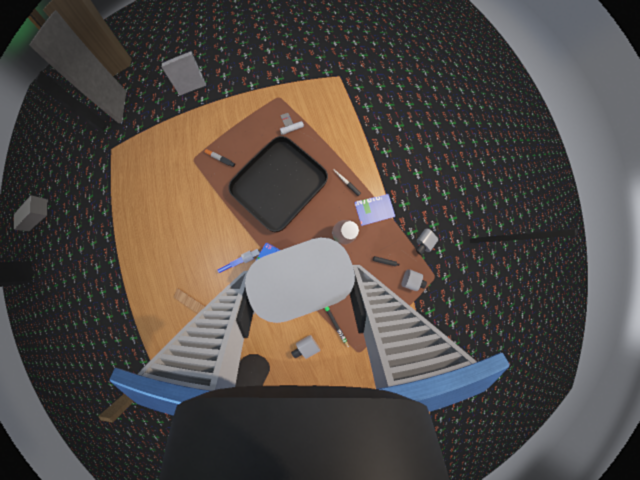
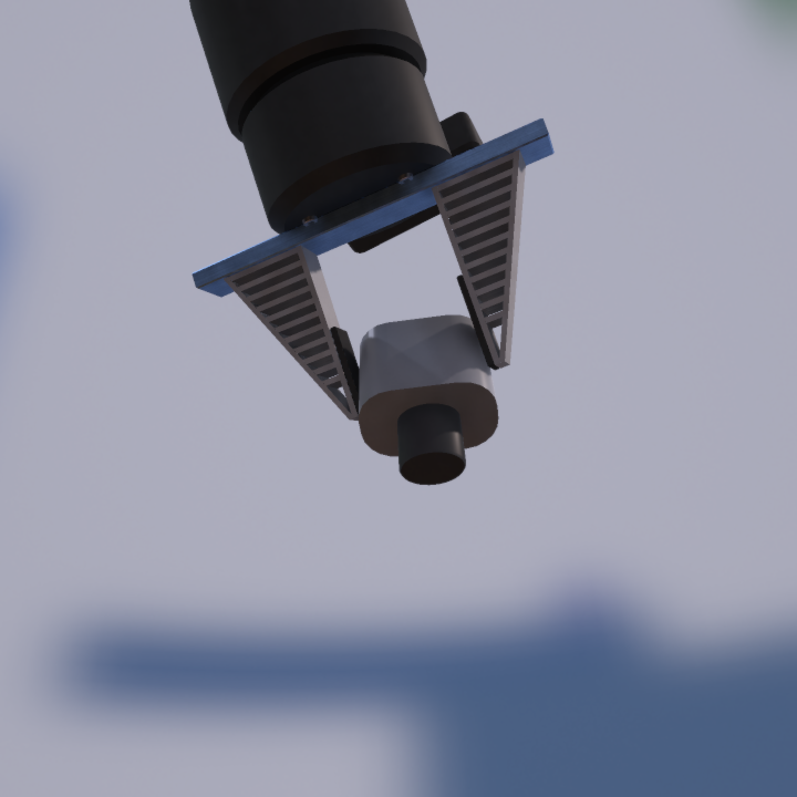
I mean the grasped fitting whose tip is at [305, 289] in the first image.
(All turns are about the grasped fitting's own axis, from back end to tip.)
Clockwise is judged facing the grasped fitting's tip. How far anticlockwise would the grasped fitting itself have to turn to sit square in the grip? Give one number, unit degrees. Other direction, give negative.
17
